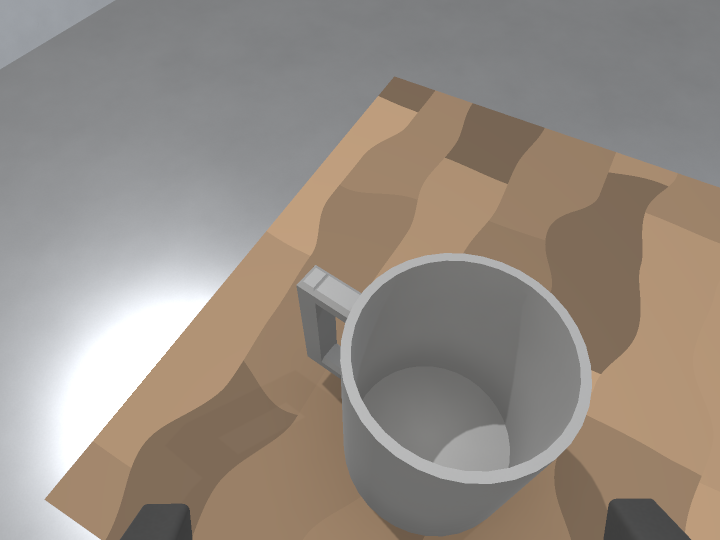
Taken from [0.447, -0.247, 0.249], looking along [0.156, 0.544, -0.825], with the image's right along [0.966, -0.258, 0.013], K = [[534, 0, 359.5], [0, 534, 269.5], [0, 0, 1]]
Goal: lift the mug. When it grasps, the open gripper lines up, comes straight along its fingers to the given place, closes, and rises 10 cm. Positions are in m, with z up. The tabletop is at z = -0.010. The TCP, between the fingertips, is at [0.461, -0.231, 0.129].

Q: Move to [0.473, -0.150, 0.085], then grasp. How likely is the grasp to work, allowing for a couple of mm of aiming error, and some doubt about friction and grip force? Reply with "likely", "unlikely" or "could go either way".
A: could go either way

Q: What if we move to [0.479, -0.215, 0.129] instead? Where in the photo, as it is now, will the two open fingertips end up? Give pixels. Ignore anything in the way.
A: [266, 429] and [640, 426]
